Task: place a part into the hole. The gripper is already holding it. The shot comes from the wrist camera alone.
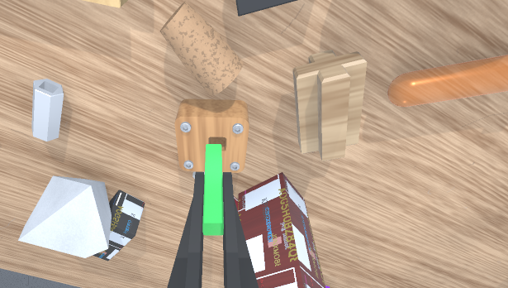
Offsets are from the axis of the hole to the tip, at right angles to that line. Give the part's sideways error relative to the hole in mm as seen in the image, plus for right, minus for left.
-1.7 mm

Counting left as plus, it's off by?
1.7 mm

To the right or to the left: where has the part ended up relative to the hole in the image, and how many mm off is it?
To the left, 1.7 mm

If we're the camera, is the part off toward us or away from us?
away from us

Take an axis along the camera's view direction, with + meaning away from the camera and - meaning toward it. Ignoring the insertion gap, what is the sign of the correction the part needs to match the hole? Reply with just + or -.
-

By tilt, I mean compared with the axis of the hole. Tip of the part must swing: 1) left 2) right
2
